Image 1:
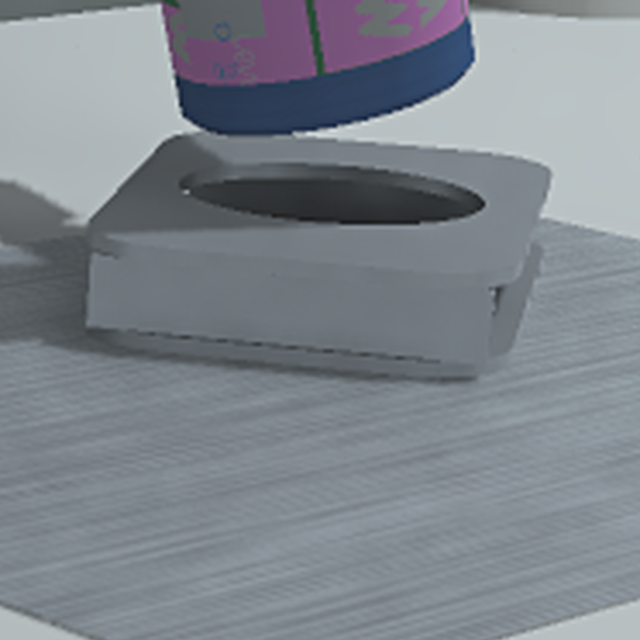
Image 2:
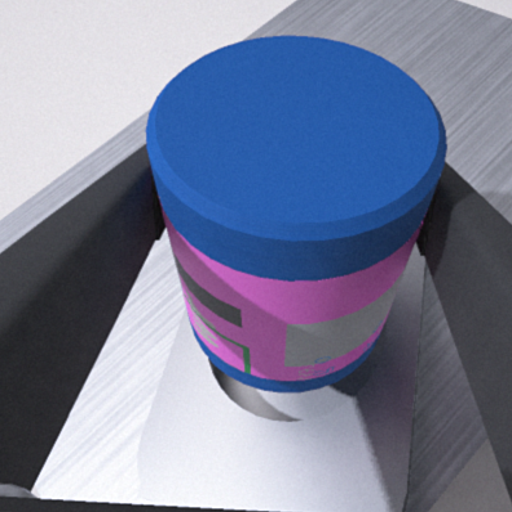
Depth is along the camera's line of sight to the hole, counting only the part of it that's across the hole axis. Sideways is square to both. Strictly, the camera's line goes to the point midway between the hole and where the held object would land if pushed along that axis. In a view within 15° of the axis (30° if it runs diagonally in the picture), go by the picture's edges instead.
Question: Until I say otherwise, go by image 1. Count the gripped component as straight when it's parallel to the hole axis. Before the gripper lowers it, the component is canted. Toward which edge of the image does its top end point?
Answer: Left
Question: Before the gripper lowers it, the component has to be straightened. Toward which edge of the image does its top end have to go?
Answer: Right
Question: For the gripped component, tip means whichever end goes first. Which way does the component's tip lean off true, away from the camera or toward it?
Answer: Away
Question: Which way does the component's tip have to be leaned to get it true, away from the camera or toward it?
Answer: Toward
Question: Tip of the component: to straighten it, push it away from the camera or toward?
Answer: Toward
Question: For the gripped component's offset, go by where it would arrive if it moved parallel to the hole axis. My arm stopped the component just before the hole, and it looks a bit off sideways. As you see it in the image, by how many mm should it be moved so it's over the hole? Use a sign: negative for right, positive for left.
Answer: -2.1 mm
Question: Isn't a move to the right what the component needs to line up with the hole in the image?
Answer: Yes
